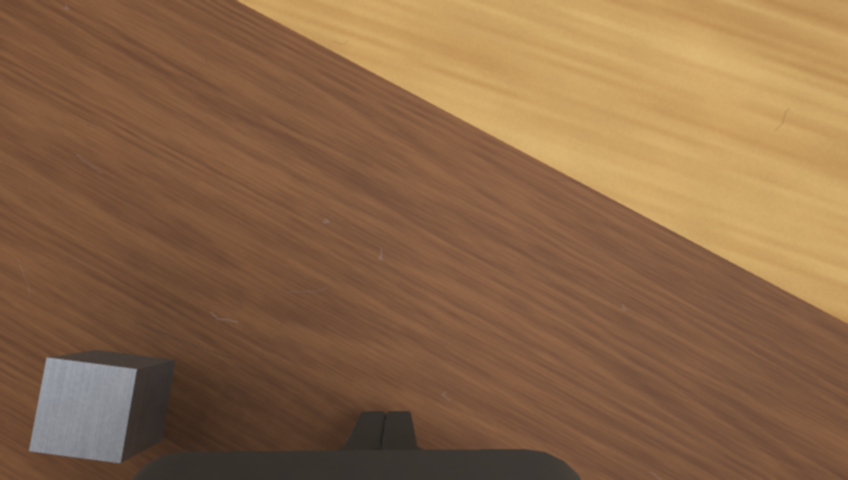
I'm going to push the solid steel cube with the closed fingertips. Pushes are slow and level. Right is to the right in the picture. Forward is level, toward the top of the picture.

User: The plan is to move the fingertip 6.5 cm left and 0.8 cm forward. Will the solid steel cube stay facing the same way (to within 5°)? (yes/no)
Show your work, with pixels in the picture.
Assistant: The push goes from (386, 440) to (127, 406).
In the picture, it goes mostly left.
The center of mass is at (107, 401). Projected to the push's height, it's at (103, 403).
The push's line passes through the center of mass.
Pushing left, through the center of mass, slides it with almost no turn.
Answer: yes

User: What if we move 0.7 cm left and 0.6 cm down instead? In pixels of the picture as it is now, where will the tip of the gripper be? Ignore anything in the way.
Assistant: (358, 434)

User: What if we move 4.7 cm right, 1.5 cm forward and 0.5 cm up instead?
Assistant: (578, 382)

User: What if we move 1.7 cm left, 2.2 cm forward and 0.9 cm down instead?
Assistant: (326, 346)
